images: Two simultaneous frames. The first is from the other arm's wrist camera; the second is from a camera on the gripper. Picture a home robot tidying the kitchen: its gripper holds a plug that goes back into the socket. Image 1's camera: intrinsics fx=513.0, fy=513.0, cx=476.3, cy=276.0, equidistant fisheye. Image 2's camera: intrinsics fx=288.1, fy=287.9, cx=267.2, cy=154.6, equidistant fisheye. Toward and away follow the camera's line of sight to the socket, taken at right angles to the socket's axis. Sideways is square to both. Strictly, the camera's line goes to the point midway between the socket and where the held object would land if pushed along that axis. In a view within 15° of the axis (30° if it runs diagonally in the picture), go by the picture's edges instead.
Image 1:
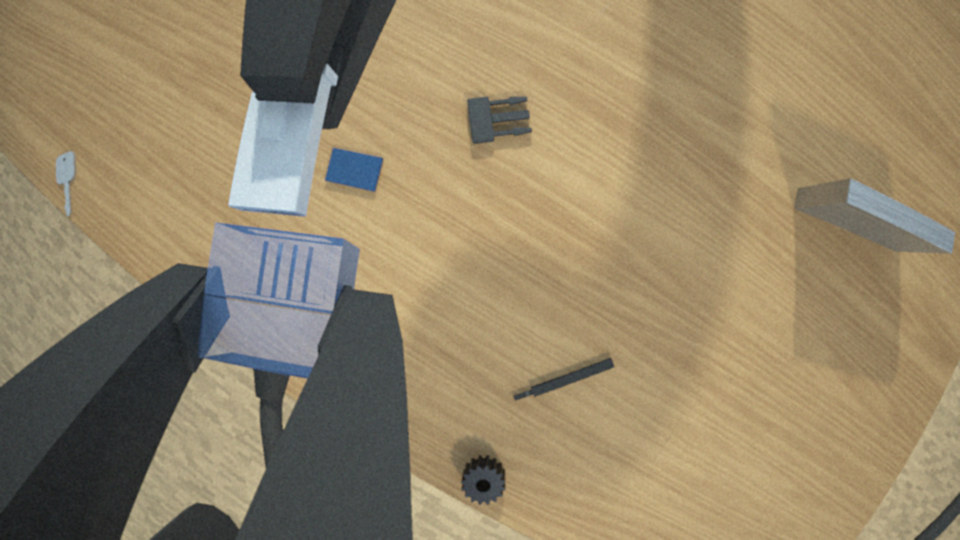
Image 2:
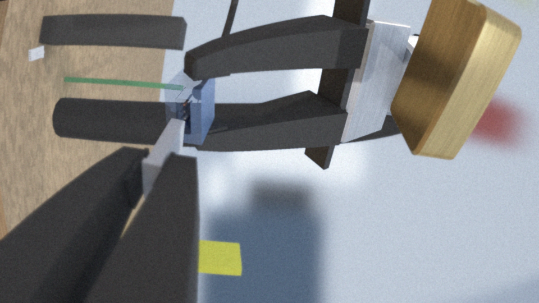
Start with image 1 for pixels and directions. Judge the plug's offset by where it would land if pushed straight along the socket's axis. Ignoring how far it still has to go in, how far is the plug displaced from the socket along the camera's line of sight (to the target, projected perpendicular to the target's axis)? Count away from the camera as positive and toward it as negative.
+3.7 mm

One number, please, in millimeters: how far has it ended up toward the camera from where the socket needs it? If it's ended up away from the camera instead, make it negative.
-3.7 mm

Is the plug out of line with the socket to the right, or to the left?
left

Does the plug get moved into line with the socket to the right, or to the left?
right

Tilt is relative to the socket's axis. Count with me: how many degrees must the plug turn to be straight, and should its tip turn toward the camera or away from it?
1.9 degrees, toward the camera.

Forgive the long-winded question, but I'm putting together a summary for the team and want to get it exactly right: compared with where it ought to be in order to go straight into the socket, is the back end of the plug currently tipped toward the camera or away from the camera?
Toward

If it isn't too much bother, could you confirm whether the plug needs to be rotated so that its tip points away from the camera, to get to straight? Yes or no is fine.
No
